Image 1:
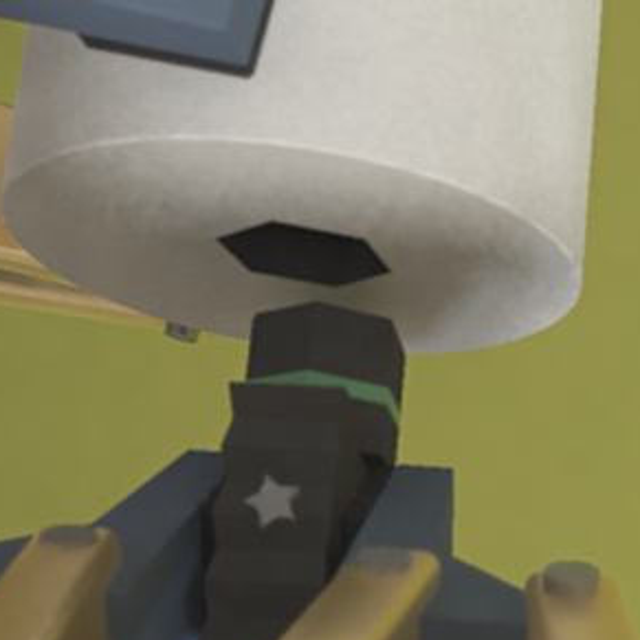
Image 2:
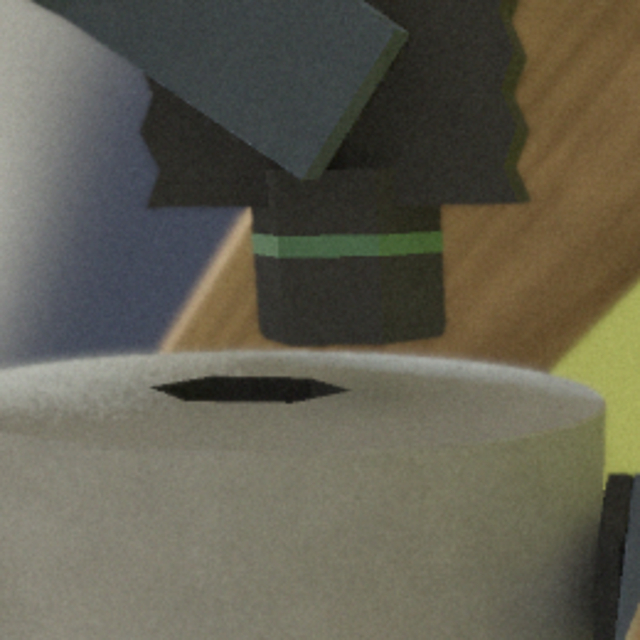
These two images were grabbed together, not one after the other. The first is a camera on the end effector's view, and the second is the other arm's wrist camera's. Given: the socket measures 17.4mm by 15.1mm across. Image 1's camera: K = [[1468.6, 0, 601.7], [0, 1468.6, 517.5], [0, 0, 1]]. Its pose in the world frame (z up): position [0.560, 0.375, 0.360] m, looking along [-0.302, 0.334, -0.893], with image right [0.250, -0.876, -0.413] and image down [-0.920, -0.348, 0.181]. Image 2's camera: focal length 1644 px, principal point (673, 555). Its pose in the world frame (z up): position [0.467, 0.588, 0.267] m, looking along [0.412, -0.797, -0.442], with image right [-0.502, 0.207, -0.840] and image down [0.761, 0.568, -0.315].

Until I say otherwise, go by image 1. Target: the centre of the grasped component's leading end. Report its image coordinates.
(331, 330)
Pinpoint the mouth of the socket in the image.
(305, 255)
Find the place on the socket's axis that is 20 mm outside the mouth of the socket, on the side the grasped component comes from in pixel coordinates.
(282, 453)
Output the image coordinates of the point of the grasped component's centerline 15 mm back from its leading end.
(317, 470)
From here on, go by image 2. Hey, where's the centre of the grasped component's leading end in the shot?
(352, 338)
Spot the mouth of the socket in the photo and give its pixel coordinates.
(250, 388)
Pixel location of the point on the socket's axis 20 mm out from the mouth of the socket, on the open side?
(244, 153)
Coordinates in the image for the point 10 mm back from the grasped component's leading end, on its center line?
(346, 221)
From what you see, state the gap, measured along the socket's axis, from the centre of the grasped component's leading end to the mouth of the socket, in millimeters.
4.6
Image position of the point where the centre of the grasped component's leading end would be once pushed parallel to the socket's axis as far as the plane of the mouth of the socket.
(353, 390)
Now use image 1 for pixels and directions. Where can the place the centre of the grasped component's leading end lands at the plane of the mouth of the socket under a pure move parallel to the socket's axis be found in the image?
(336, 288)
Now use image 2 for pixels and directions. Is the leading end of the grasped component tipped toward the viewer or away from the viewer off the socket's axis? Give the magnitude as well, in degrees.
1° toward
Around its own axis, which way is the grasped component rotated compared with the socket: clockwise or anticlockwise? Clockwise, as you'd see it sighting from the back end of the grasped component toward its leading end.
clockwise
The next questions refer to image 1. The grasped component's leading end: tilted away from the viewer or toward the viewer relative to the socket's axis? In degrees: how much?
3° away
